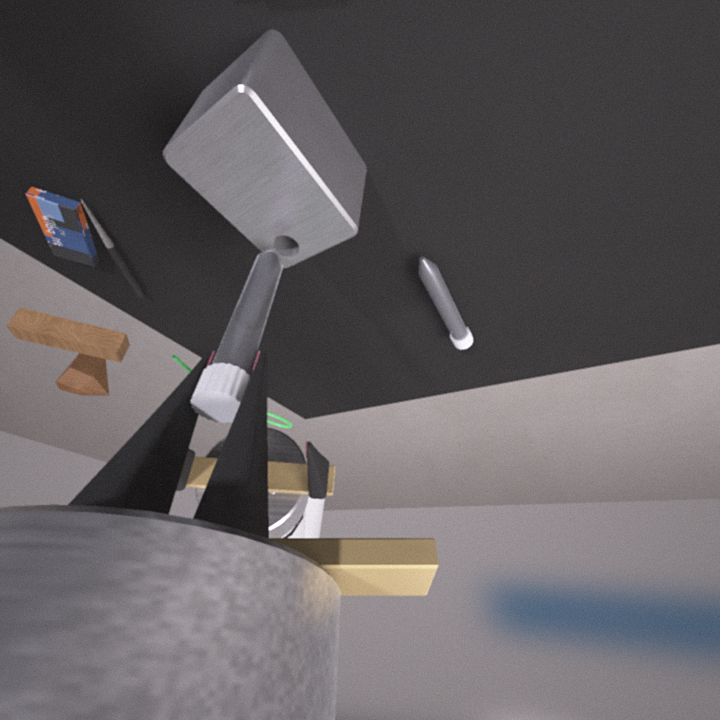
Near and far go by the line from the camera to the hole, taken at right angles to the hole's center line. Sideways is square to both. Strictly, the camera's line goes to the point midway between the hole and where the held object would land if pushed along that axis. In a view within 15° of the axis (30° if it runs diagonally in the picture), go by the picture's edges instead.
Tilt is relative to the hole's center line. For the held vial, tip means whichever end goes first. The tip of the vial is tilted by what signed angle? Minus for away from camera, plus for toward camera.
-14°

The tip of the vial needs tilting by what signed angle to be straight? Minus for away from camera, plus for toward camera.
+14°

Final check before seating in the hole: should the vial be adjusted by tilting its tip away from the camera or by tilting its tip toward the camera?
It should be adjusted by tilting its tip 14° toward the camera.

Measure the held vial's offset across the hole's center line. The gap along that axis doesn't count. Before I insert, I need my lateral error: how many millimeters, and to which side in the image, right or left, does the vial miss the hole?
4.8 mm, left

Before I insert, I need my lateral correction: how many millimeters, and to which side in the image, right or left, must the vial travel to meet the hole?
4.8 mm, right

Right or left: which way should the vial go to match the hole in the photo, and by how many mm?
Right, 4.8 mm

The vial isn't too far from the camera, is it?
Yes, it is.

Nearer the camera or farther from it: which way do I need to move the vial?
Nearer the camera.

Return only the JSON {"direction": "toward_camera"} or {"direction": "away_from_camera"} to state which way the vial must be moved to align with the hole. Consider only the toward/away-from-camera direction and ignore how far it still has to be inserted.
{"direction": "toward_camera"}
